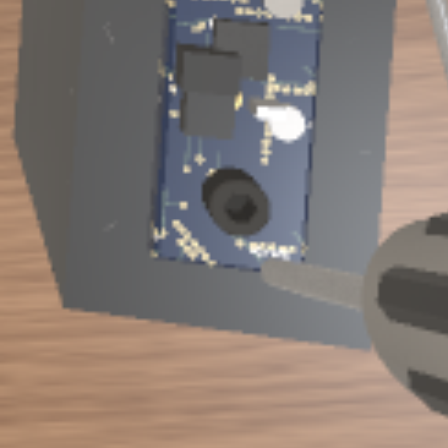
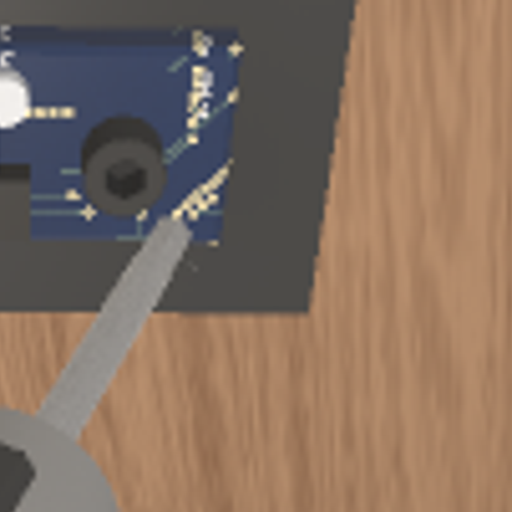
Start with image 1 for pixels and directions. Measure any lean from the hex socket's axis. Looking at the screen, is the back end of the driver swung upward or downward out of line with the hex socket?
upward

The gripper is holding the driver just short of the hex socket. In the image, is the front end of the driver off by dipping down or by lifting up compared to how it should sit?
down

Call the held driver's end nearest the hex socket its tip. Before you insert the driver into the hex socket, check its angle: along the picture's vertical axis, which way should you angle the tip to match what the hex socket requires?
Up

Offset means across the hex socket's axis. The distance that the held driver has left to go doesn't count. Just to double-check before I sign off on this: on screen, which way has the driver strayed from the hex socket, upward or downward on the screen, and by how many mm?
Downward, 4 mm

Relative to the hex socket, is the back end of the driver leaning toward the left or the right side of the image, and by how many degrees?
Toward the right side, 5 degrees

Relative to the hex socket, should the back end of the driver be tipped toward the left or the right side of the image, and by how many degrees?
Toward the left side, 5 degrees

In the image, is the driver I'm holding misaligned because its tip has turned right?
No

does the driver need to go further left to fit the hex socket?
yes
